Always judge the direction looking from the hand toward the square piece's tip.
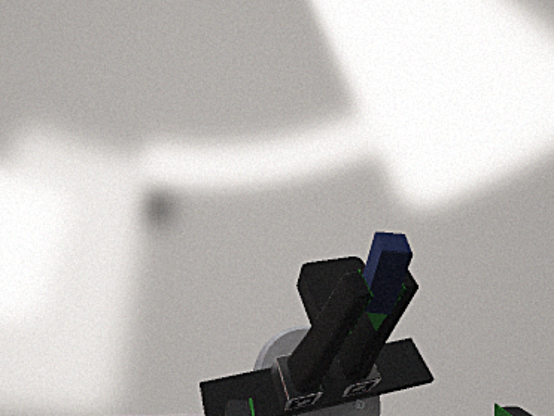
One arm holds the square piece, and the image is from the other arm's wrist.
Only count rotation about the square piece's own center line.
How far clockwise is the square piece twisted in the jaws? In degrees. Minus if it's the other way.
-19.7
